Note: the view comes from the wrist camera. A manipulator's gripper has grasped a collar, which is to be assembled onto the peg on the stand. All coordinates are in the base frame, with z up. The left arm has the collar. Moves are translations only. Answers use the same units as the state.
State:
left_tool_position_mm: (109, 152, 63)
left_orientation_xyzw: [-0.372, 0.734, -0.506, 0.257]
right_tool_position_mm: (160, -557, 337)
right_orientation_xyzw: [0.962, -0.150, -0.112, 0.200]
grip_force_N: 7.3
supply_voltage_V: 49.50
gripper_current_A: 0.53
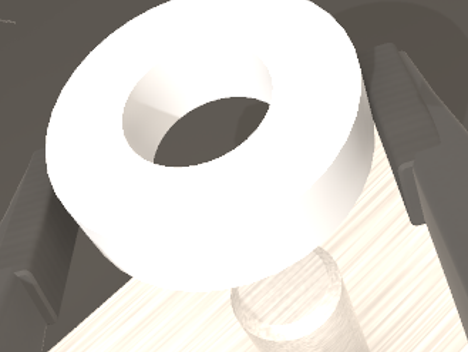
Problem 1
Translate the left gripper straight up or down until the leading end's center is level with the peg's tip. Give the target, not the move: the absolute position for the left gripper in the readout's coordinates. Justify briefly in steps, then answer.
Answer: Now at (109, 152, 63)
Move by (0, 0, -17)
x: 109 + 0 = 109
y: 152 + 0 = 152
z: 63 - 17 = 46
Answer: (109, 152, 46)
